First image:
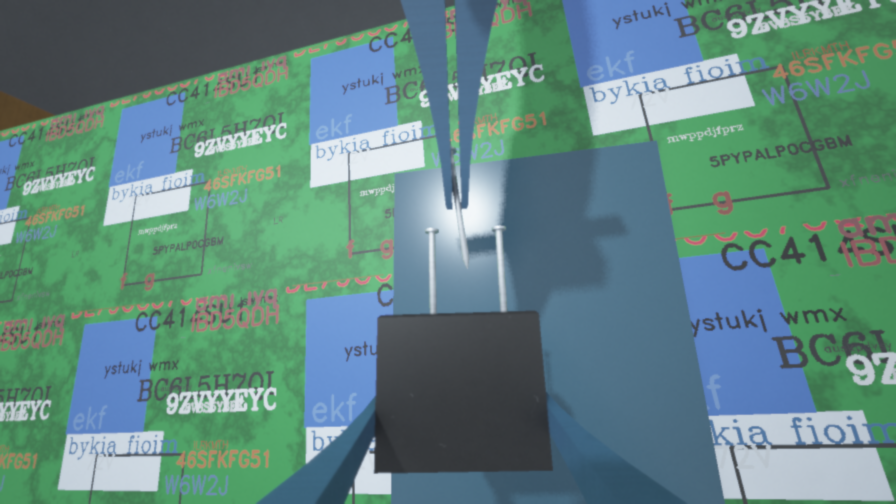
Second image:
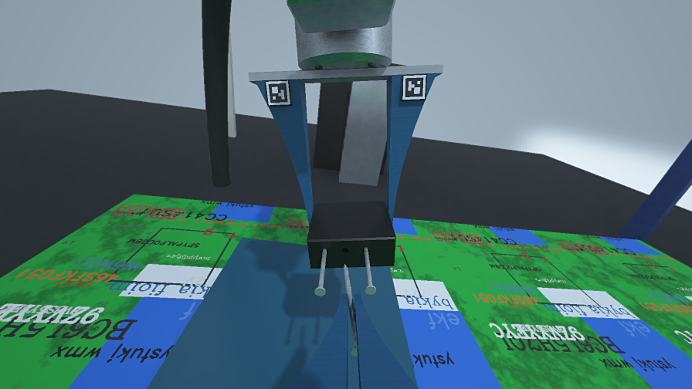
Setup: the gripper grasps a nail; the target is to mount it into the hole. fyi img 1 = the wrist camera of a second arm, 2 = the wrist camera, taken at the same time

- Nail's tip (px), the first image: (467, 269)
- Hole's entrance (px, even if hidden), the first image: (468, 313)
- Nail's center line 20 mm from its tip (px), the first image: (460, 224)
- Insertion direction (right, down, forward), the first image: [0.03, 0.97, -0.22]
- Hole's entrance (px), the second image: (345, 250)
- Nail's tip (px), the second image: (344, 264)
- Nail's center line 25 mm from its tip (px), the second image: (349, 295)
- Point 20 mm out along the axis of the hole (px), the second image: (345, 270)
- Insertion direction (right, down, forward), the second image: [0.00, -0.44, 0.90]
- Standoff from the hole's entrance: 18.0 mm
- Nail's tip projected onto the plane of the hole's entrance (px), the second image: (344, 246)
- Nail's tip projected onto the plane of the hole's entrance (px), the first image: (469, 312)
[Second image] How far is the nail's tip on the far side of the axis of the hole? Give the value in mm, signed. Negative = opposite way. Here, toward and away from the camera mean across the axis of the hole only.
-3.7
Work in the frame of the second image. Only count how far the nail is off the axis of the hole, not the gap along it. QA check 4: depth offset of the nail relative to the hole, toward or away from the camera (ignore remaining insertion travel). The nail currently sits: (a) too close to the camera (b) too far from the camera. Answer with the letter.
a
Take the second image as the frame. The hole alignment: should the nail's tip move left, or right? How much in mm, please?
0.4 mm right
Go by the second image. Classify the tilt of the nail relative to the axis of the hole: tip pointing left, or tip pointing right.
Left
